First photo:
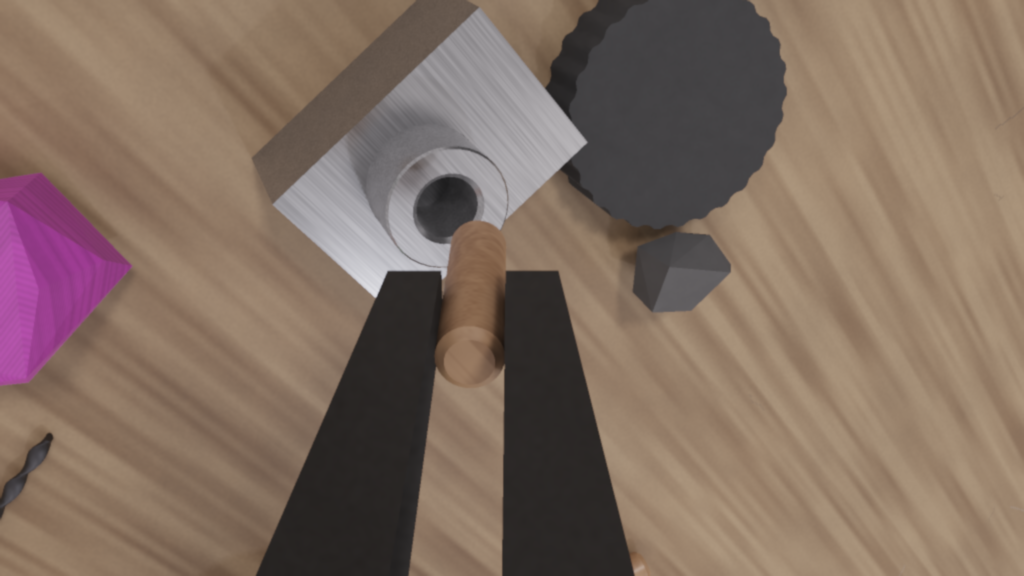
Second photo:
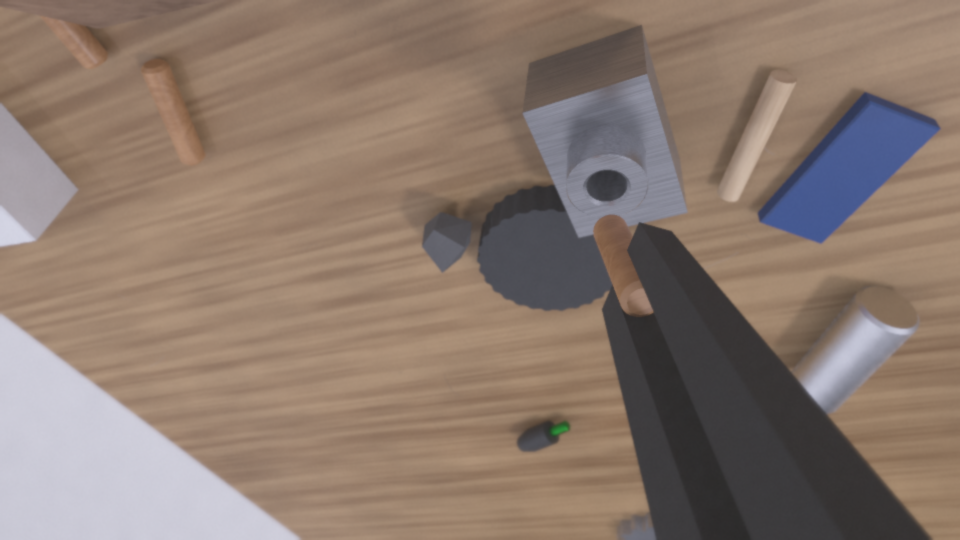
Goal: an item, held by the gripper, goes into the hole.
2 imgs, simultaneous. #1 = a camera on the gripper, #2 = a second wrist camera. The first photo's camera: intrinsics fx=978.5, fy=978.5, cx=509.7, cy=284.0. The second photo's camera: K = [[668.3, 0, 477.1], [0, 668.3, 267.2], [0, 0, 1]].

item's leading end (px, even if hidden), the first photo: (478,243)
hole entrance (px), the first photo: (449,209)
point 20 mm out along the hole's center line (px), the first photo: (489,255)
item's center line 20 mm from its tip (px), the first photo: (474,299)
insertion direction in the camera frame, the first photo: [-0.36, -0.41, 0.84]
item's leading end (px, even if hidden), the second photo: (609,228)
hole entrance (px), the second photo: (606,188)
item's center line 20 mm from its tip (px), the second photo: (625,263)
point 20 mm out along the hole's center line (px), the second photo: (607,240)
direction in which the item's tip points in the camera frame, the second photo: [0.00, -0.44, 0.90]
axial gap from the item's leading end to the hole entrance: 16.0 mm
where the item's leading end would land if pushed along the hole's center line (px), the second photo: (608,187)
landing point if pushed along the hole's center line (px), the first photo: (446,207)
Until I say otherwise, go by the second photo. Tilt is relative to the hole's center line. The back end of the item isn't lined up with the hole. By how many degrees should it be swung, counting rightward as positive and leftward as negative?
-9°
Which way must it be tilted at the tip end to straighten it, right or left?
right
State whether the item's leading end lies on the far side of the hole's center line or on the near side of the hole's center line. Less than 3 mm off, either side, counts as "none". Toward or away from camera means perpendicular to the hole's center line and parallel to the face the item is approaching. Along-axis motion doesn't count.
none
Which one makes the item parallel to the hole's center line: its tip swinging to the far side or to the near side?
near side
